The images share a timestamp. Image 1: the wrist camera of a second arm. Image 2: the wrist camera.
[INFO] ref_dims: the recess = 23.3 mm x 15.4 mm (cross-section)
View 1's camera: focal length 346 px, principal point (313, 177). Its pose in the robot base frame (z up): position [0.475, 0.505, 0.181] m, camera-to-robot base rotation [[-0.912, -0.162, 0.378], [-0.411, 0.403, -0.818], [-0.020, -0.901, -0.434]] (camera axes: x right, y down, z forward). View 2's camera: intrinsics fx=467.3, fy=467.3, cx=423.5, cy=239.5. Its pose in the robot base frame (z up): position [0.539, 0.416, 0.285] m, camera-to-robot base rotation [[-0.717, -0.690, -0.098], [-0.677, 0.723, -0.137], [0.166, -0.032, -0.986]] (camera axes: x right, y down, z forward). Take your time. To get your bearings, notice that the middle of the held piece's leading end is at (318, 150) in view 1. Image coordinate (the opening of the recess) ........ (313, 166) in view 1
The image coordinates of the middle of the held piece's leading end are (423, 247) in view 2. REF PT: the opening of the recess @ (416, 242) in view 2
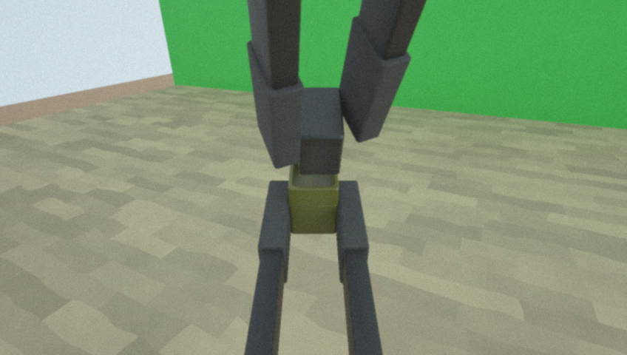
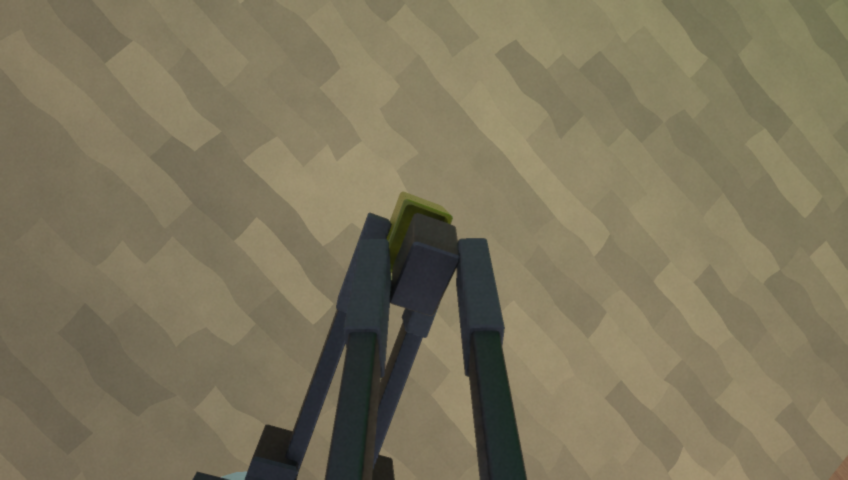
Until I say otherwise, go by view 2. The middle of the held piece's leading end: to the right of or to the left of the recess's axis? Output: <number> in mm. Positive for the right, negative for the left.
1.9
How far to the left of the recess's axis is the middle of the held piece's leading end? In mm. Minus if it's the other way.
-1.9
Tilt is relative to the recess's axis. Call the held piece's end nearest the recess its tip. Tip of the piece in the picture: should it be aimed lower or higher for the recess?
lower
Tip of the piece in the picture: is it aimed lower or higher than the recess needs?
higher
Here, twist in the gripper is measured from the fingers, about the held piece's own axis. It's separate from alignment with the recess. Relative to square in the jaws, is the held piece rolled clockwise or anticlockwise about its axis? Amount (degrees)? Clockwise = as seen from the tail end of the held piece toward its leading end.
21° clockwise
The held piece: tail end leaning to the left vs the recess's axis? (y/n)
yes
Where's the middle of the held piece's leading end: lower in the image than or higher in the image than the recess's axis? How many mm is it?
0.2 mm lower
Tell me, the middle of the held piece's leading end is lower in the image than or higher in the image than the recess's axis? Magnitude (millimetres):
0.2 mm lower
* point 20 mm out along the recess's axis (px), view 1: (313, 119)
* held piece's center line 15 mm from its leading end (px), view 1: (319, 122)
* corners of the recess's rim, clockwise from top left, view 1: (294, 148), (332, 148), (335, 186), (291, 186)
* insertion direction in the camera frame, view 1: [0.00, 0.77, 0.64]
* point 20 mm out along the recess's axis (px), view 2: (421, 256)
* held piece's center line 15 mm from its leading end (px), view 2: (423, 271)
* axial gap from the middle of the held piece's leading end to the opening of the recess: 7.0 mm
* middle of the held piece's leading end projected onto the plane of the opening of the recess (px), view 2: (421, 243)
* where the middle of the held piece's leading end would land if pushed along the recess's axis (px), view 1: (318, 165)
